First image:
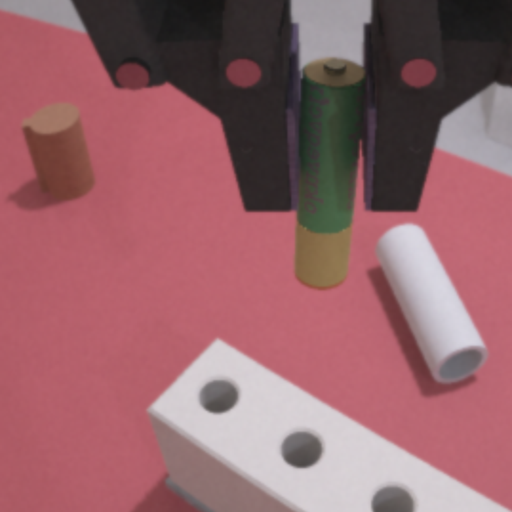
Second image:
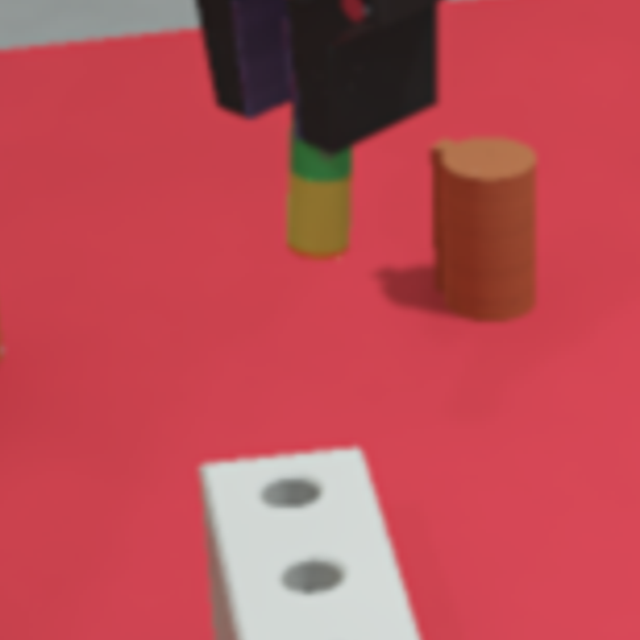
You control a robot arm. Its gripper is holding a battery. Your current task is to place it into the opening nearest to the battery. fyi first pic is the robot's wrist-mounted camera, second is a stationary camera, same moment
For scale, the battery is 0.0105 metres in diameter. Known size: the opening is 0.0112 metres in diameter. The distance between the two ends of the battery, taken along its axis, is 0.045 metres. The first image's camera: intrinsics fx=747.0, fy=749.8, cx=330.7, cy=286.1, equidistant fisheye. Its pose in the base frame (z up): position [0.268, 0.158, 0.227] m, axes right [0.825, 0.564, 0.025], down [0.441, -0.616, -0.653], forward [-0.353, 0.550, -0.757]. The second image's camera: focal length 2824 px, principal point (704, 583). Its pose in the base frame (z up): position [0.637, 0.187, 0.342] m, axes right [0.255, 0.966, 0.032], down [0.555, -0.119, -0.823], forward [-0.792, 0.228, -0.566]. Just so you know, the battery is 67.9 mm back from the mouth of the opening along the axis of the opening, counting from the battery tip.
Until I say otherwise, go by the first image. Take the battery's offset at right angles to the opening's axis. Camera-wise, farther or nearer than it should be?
Farther
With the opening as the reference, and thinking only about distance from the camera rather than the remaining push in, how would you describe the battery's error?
Further from the camera than the target
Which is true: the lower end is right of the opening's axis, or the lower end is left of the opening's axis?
right
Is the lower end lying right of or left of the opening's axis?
right
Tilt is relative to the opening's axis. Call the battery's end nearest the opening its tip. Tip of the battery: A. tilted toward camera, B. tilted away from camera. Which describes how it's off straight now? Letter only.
A
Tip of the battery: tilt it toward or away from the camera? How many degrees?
Away, 4°
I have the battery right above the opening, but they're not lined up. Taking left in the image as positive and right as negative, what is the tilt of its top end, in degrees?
-2°
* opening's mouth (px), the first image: (301, 448)
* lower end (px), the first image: (320, 272)
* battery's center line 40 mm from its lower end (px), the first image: (333, 92)
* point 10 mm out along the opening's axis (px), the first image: (301, 429)
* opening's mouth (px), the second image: (311, 573)
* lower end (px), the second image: (317, 247)
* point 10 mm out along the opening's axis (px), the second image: (309, 527)
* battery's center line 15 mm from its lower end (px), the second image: (320, 165)
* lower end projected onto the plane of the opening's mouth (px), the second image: (334, 578)
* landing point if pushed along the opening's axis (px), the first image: (317, 442)
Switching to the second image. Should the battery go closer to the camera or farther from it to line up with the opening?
Farther
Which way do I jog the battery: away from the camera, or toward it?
away
